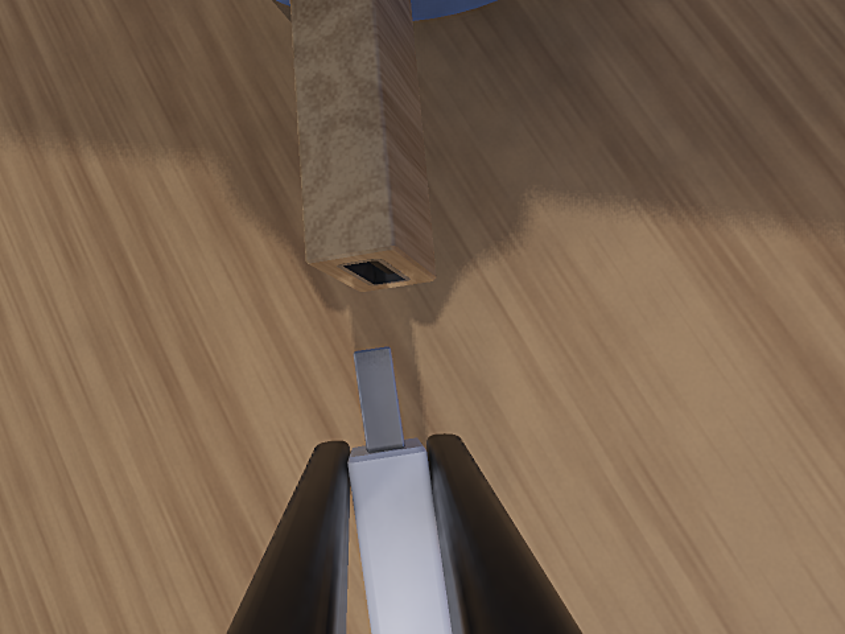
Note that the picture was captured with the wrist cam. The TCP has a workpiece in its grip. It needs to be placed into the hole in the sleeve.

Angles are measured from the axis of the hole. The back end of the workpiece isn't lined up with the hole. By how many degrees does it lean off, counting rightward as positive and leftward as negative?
+4°
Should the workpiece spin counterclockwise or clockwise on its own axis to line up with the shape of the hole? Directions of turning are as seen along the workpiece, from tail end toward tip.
counterclockwise
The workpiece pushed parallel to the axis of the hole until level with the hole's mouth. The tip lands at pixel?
(365, 260)
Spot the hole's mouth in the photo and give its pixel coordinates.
(375, 272)
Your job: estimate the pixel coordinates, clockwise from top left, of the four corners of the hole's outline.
(342, 265), (376, 259), (405, 279), (374, 284)
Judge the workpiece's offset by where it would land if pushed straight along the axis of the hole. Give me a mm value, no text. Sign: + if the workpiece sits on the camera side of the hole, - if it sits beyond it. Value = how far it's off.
6.5
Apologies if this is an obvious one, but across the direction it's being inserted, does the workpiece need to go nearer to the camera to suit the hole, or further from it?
further
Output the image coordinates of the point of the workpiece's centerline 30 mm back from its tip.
(406, 594)
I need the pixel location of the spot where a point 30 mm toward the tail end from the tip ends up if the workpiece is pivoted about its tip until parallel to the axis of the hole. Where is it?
(390, 602)
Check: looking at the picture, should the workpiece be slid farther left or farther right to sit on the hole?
Farther right
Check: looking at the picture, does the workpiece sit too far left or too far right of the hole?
Too far left
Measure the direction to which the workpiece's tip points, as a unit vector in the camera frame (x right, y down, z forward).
[-0.15, -0.99, 0.06]
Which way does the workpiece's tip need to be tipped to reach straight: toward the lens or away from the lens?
Away from the lens, by 7°.
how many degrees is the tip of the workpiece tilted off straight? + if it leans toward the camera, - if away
+7°
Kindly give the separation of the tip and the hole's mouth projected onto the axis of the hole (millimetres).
11.5 mm
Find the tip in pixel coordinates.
(371, 350)
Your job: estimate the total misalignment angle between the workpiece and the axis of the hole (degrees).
8°
